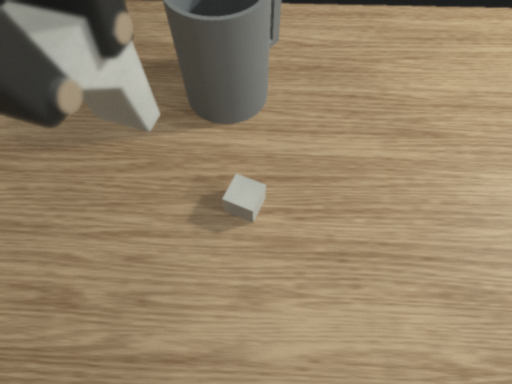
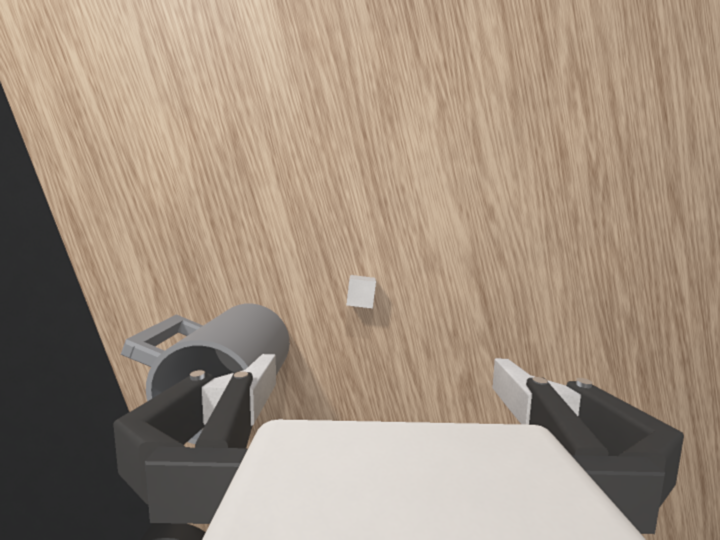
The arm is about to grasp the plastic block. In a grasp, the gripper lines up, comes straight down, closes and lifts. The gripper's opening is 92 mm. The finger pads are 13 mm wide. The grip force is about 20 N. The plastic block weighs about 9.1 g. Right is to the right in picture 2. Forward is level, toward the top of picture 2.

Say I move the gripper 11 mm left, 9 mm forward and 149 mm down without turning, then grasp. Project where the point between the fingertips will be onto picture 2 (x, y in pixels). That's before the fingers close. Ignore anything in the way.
(361, 285)

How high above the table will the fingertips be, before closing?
12 mm

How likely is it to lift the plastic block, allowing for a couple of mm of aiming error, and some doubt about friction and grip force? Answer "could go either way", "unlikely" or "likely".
likely

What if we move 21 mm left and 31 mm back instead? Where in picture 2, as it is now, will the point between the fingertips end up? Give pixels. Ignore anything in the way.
(336, 439)

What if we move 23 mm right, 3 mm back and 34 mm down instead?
(423, 347)

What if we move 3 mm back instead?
(384, 379)

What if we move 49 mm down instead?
(379, 333)
